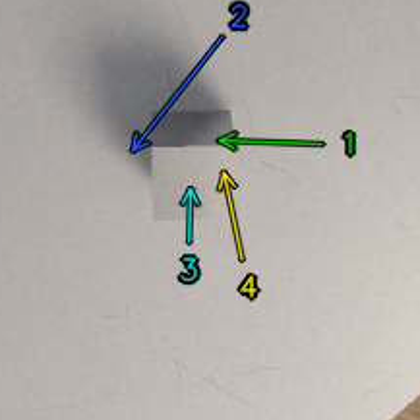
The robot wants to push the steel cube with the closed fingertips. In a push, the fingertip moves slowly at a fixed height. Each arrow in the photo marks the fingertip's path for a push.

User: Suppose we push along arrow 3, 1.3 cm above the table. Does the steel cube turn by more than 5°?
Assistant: No

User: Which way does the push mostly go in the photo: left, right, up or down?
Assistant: up

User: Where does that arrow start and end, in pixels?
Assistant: From [189, 242] to [190, 188]
